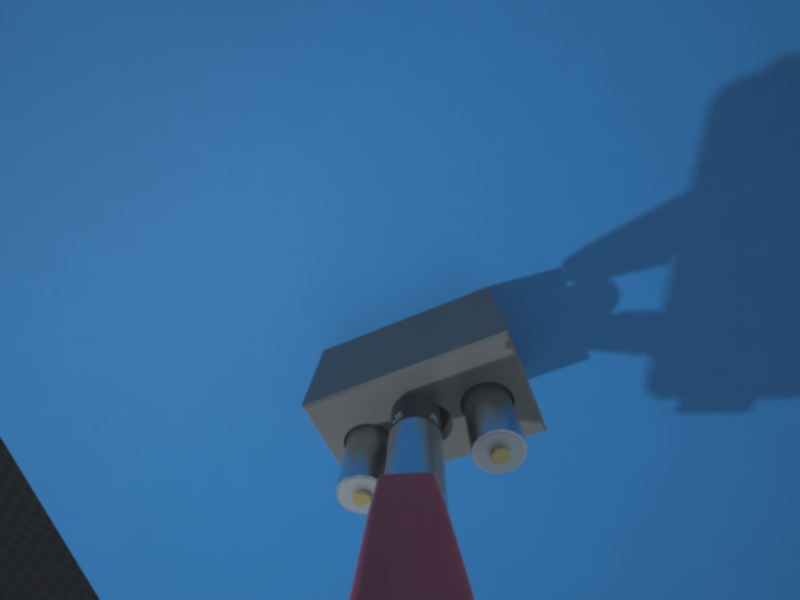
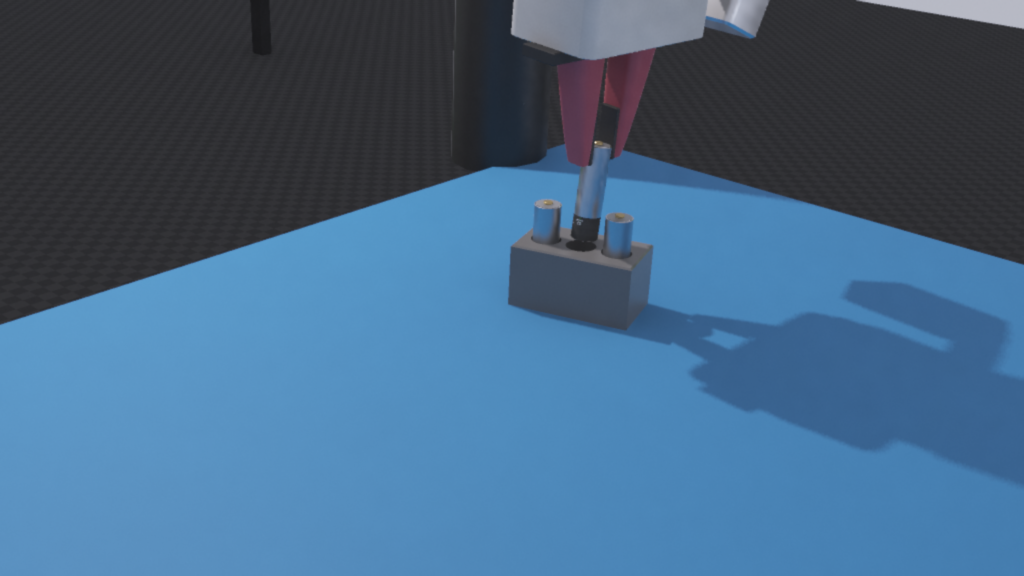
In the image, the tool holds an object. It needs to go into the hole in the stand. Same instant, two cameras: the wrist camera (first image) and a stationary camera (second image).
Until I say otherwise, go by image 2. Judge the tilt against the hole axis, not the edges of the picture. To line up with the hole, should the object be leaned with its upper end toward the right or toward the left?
Its upper end should be leaned toward the left.

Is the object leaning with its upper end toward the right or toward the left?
Its upper end is leaning toward the right.

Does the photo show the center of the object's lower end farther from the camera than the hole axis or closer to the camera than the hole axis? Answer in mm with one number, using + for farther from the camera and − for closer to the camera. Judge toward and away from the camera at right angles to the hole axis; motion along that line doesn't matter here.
6.5

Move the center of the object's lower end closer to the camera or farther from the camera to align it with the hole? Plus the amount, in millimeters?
Closer, 6.5 mm

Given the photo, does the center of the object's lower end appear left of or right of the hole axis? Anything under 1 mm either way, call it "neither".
Right

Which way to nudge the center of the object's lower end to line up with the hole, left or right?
Left

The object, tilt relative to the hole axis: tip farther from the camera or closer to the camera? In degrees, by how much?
Closer, 5 degrees

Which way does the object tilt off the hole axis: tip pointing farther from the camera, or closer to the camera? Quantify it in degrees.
Closer, 5 degrees
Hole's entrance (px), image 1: [426, 424]
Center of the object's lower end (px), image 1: [415, 413]
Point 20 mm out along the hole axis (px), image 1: [428, 476]
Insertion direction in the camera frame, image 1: [0.03, -0.39, 0.92]
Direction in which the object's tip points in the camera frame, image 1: [0.03, -0.29, 0.96]
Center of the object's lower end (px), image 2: [583, 237]
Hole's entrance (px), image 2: [580, 245]
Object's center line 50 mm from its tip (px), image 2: [597, 144]
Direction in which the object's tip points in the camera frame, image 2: [-0.12, 0.93, 0.34]
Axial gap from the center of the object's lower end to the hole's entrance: 2.0 mm
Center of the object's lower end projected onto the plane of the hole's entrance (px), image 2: [583, 241]
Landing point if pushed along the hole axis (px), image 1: [415, 409]

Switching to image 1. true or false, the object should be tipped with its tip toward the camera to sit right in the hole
true

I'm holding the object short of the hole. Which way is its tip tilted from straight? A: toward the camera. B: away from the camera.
B
